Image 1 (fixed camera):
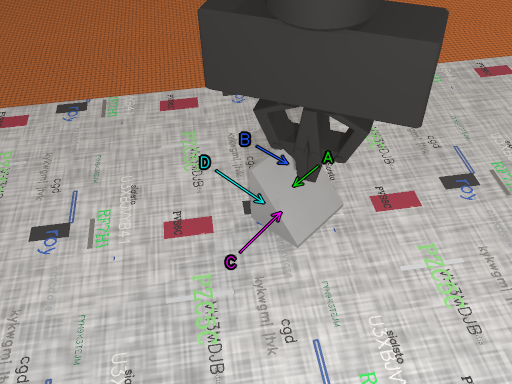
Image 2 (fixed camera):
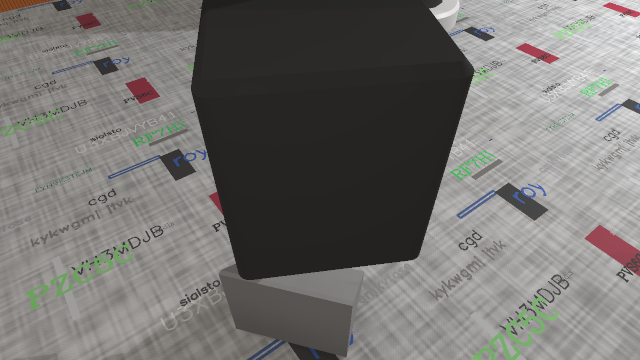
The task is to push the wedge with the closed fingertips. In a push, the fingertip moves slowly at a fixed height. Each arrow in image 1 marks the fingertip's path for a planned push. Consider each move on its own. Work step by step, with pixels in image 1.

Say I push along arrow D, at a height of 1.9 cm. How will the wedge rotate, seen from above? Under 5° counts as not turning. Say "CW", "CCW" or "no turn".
Center of mass: (291, 191)
Path: (216, 170) to (263, 202)
Looking along the push, its line passes 2.3 cm right of the center of mass.
Pushing on the right turns it counterclockwise.
Answer: CCW

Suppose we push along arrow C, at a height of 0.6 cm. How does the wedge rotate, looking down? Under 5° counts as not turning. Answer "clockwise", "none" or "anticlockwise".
Center of mass: (291, 191)
Path: (240, 252) to (280, 212)
The line of the push goes through the center of mass.
That leaves almost no lever to turn it.
Answer: none
